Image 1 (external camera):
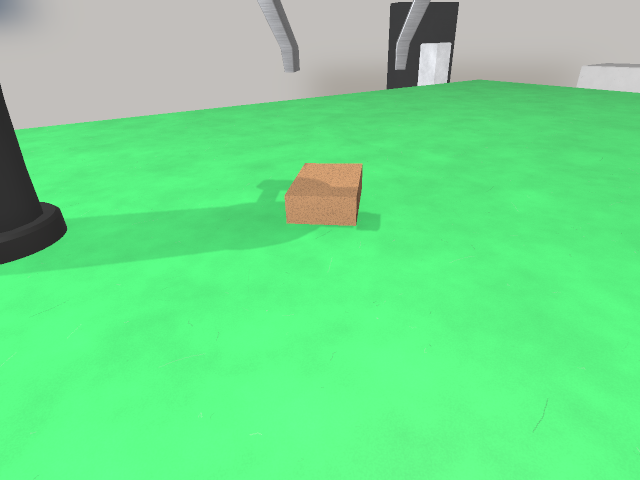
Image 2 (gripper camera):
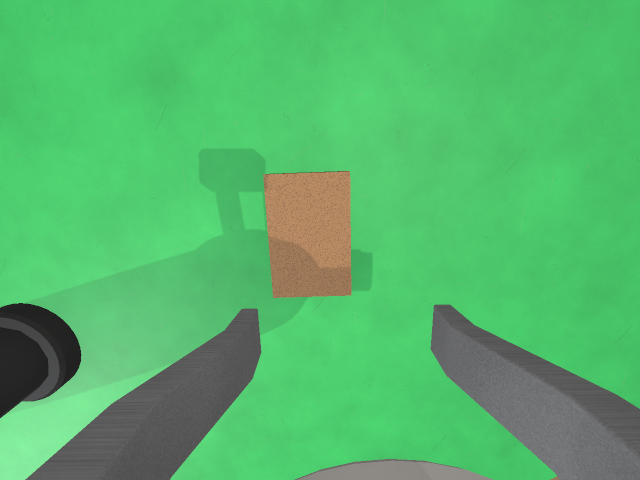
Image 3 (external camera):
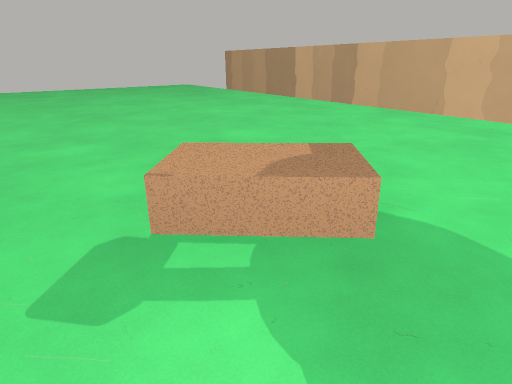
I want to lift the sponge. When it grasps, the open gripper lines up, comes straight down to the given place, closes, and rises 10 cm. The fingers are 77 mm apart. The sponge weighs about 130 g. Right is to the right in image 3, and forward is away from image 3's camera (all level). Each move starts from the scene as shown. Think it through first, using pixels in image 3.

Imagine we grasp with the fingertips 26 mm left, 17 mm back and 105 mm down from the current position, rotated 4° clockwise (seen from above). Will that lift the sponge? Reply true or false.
Open fingertips: (239, 204) and (263, 155)
Their height above the table: 17 mm
Way in: clear.
The fingers overlap it by 9 mm from their tips.
Width at the pads: 63 mm
Once gripped, the pads press on it about 5° from head-on.
Weight: about 130 g
Center of mass: (263, 183), 5 mm horizontally from the middle of where it's gripped
The pads can hold that.
Answer: true

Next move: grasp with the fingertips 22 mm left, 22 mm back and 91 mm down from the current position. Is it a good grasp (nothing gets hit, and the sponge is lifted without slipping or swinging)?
Open fingertips: (256, 175) and (265, 134)
Their height above the table: 31 mm
Way in: clear.
Between the pads: nothing. They close 4 mm short of it.
Answer: No.

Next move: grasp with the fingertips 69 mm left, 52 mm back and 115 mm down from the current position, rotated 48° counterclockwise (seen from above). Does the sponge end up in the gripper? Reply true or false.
Open fingertips: (107, 201) and (202, 261)
Their height above the table: 7 mm
Way in: clear.
The fingers overlap it by 20 mm from their tips.
They meet a corner or a slope.
That's too steep for friction to hold.
Answer: false

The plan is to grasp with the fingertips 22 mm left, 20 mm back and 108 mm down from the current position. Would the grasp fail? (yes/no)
Open fingertips: (256, 213) and (265, 160)
Their height above the table: 15 mm
Way in: clear.
The fingers overlap it by 12 mm from their tips.
Width at the pads: 61 mm
Once gripped, the pads press on it head-on.
Weight: about 130 g
Center of mass: (263, 183), 1 mm horizontally from the middle of where it's gripped
The pads can hold that.
Answer: no

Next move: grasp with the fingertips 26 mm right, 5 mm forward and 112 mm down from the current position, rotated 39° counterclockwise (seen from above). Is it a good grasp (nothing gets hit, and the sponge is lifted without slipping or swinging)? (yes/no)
Open fingertips: (301, 159) and (409, 193)
Their height above the table: 10 mm
Way in: clear.
The fingers overlap it by 17 mm from their tips.
They meet a corner or a slope.
That's too steep for friction to hold.
Answer: no

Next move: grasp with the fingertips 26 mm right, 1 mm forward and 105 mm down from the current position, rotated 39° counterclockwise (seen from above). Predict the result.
Open fingertips: (302, 150) and (415, 182)
Their height above the table: 17 mm
Way in: clear.
The fingers overlap it by 10 mm from their tips.
They meet a corner or a slope.
That's too steep for friction to hold.
Answer: It slips out as the fingers close.
